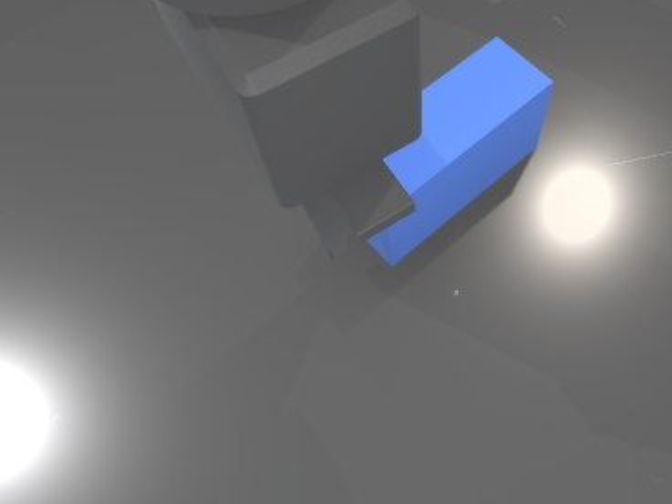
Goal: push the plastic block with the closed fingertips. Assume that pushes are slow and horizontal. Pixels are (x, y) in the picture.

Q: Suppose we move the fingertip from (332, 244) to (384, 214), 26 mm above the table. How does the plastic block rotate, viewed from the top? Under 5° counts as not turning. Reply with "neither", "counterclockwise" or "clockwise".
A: neither
